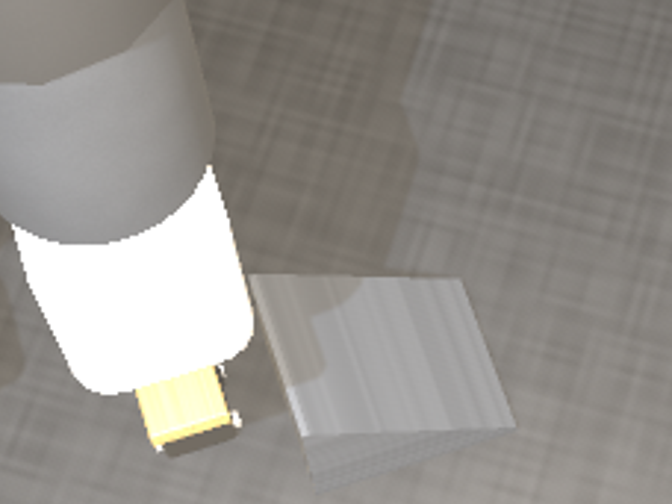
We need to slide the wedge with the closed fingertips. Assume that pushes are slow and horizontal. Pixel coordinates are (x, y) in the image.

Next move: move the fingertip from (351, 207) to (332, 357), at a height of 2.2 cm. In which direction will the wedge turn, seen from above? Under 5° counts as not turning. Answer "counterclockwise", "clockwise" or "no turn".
counterclockwise
